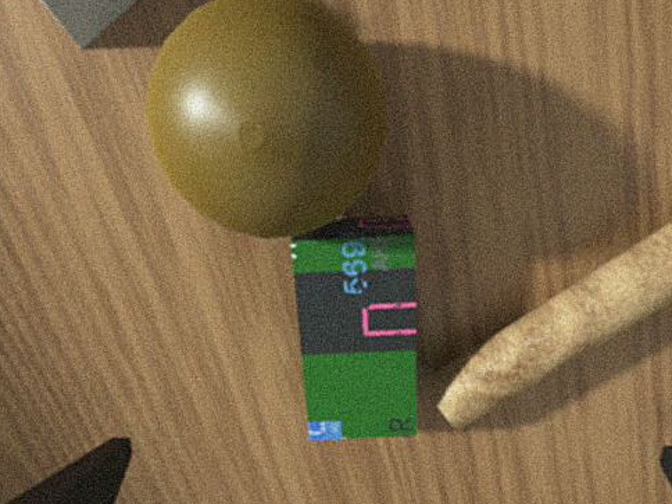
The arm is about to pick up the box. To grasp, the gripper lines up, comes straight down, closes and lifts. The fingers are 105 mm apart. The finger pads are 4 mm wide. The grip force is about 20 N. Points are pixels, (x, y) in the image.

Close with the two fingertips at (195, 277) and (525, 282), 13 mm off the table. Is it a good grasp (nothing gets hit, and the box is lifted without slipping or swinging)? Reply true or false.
true
